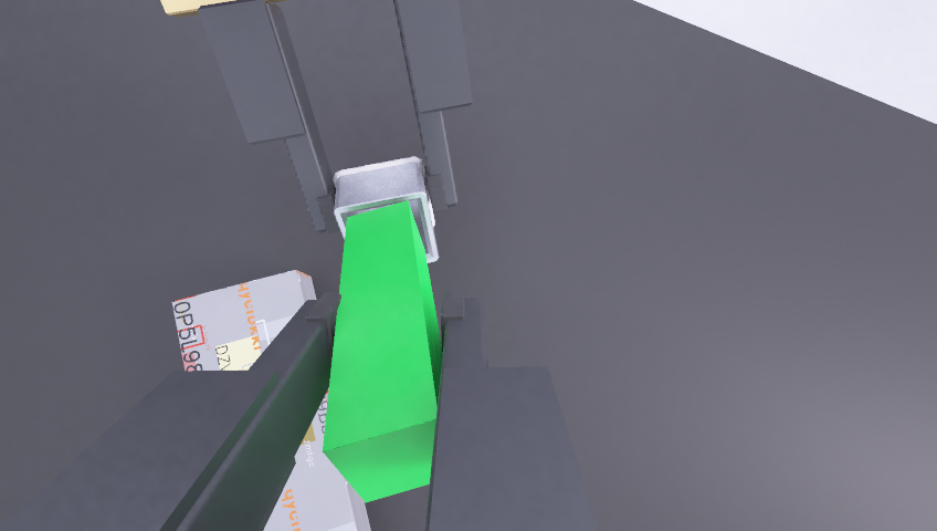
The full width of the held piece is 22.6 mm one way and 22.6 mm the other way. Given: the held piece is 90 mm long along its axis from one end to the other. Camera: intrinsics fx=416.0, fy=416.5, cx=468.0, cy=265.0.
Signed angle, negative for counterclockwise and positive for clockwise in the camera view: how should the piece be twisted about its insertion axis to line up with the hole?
5°

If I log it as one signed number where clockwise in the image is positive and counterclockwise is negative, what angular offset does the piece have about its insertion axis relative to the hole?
-5°
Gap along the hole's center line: 2.9 mm
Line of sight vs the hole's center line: 36°

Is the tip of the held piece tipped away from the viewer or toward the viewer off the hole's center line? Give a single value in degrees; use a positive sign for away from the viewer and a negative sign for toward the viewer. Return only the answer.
5

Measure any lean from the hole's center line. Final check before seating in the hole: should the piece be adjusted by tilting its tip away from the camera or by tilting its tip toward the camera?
It should be adjusted by tilting its tip 5° toward the camera.
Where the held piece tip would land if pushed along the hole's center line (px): [387, 229]
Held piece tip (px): [387, 234]
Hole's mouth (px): [390, 237]
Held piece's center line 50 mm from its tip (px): [392, 327]

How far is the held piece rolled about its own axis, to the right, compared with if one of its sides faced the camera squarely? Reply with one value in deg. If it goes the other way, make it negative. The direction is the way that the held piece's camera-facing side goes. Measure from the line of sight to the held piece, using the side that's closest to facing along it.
-16

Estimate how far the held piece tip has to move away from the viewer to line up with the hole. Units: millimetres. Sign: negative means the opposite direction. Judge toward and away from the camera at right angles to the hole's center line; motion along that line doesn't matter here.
3.6

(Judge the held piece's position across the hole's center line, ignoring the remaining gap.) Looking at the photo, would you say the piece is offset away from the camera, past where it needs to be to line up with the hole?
No
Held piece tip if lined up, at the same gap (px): [390, 241]
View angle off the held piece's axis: 31°
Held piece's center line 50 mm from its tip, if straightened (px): [395, 337]

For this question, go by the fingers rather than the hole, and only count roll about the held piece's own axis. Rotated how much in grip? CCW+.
+11°

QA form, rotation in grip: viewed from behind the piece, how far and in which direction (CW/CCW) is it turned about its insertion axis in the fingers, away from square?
11° CCW
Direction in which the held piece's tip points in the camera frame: [-0.18, -0.58, 0.79]
